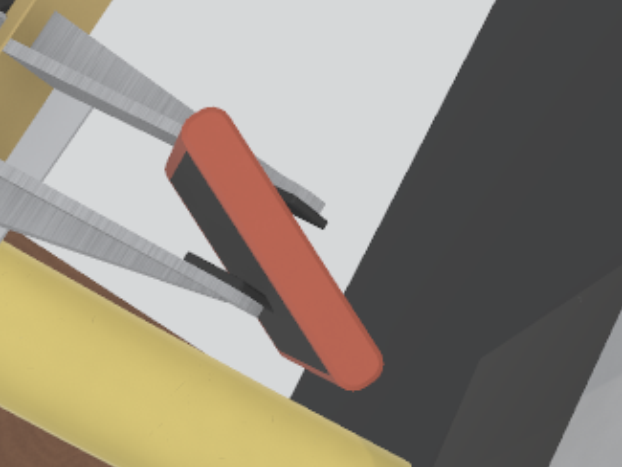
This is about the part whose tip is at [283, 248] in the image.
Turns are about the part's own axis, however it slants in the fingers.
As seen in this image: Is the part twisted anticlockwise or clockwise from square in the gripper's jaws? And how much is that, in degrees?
Clockwise, 26°
